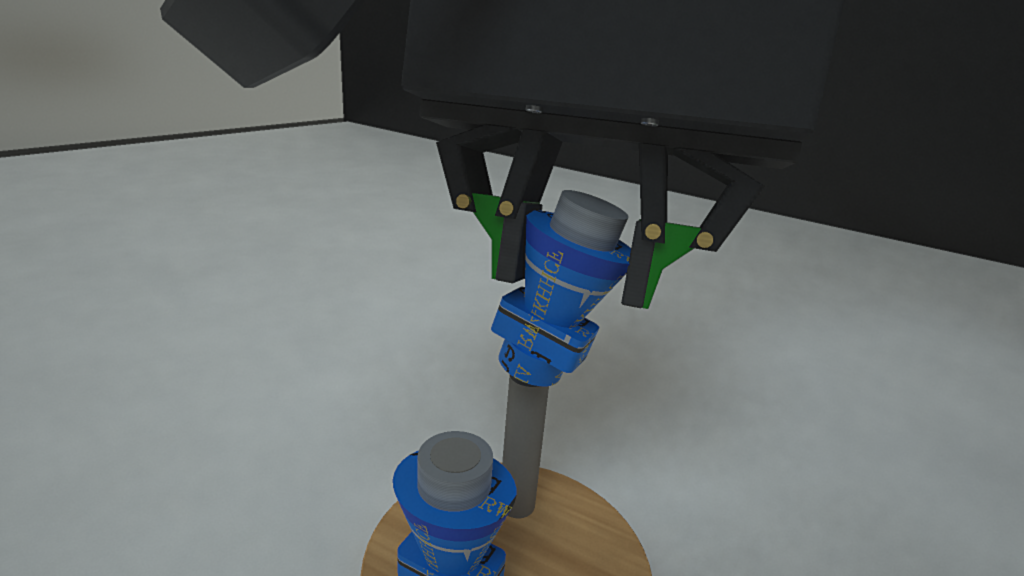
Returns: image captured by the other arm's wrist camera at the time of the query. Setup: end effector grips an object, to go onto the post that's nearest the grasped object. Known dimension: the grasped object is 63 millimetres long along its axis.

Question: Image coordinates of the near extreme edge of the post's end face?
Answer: (528, 386)
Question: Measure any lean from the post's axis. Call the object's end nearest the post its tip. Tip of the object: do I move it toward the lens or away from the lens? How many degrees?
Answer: Away from the lens, 1.5°
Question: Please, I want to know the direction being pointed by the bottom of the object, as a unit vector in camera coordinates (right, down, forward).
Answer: [-0.32, 0.87, 0.39]
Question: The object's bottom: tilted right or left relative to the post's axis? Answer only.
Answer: left
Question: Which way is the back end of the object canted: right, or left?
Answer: It's canted right.
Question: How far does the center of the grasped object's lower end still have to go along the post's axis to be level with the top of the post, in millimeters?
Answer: 7.1 mm
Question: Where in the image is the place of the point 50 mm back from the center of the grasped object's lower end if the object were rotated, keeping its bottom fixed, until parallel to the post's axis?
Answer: (542, 235)
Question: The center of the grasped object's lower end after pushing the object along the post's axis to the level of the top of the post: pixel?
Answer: (527, 383)
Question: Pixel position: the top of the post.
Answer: (529, 375)
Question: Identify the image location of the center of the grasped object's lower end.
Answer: (529, 366)
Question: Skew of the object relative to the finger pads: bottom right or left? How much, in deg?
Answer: left, 13.9°
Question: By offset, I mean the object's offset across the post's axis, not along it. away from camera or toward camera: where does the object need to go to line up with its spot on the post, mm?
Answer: away from camera, 5.3 mm
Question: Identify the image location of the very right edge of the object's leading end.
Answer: (560, 376)
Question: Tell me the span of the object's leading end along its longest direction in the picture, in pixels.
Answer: 66 px
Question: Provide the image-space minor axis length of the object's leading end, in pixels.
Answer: 32 px
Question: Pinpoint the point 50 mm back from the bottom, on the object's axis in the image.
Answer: (579, 242)
